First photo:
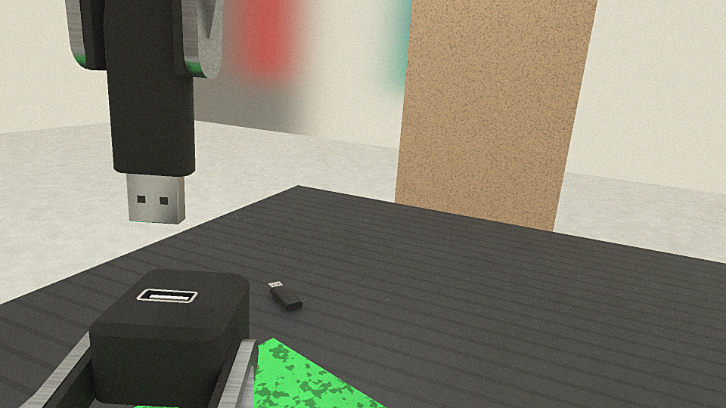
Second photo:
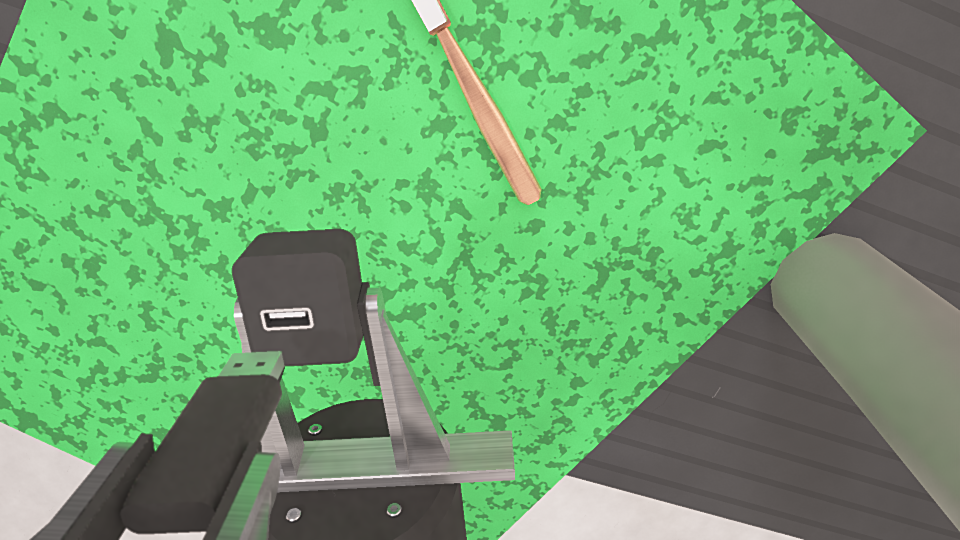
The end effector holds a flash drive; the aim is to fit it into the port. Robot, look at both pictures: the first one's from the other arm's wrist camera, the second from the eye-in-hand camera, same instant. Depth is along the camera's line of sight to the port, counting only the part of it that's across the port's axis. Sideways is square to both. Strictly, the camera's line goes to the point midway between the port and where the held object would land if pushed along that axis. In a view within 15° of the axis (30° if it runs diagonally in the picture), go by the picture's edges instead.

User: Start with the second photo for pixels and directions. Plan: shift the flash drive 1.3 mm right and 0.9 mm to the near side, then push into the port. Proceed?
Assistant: Yes. It's already straight, so go ahead.

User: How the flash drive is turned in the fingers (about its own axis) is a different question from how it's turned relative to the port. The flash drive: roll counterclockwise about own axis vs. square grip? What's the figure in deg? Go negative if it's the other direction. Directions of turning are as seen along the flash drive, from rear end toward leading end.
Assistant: 9
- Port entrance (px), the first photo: (167, 295)
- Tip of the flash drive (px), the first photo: (157, 220)
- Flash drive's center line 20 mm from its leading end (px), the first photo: (153, 137)
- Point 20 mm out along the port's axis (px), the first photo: (164, 220)
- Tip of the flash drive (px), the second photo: (258, 359)
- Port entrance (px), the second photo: (287, 319)
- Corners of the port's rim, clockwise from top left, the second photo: (263, 312), (308, 310), (310, 325), (266, 327)
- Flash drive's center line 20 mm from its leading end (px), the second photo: (230, 410)
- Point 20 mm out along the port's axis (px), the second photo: (265, 359)
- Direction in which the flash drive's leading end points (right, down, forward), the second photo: [-0.01, -0.42, 0.91]
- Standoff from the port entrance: 20.0 mm
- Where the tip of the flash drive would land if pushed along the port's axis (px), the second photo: (281, 319)
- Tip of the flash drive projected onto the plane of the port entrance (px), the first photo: (161, 295)
